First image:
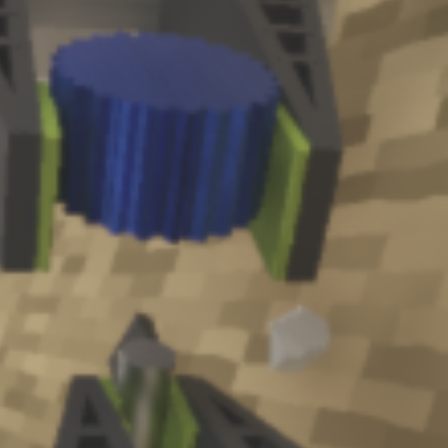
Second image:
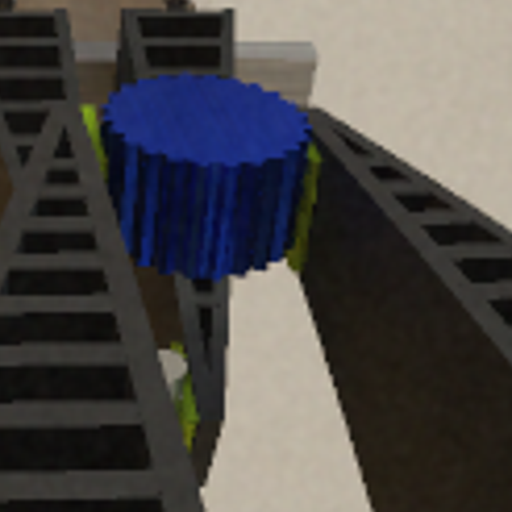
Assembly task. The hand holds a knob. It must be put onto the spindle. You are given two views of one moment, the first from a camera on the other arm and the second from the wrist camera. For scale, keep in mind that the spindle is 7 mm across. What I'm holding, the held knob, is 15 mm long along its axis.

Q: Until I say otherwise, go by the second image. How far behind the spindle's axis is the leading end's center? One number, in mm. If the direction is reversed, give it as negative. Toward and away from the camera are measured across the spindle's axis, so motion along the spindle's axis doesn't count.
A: 1
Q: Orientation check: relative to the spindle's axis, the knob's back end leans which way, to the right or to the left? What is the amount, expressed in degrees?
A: 1° left
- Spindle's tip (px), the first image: [148, 353]
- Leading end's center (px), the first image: [152, 190]
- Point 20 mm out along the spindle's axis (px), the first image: [167, 210]
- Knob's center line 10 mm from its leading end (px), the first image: [161, 110]
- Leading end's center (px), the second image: [195, 224]
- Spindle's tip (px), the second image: [161, 364]
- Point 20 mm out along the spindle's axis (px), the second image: [177, 243]
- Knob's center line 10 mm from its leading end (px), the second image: [203, 153]
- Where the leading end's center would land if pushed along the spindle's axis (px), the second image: [176, 363]
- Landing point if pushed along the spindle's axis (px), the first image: [132, 354]
